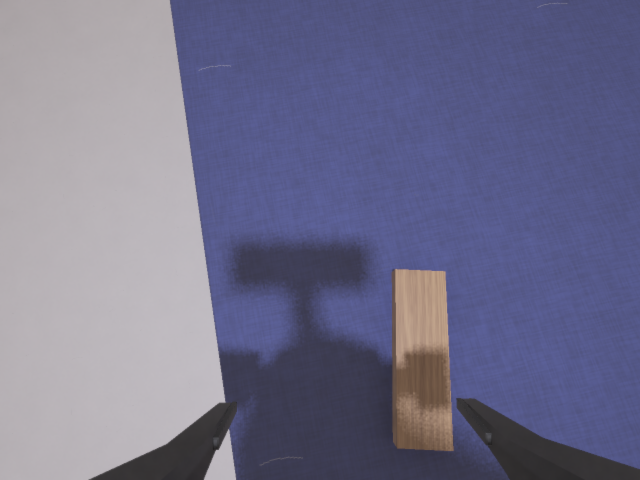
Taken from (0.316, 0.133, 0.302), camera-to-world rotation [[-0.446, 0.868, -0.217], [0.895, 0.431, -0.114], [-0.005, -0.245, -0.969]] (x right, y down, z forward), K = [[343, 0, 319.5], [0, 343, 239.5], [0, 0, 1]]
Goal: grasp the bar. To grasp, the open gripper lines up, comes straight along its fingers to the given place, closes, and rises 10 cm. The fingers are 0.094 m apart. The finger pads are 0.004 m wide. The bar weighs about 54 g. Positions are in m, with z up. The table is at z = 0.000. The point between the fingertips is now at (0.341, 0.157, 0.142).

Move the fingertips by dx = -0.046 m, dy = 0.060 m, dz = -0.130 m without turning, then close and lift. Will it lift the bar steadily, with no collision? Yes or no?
Yes

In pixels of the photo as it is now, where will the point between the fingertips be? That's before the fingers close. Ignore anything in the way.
(426, 349)

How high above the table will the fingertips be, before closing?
0.012 m
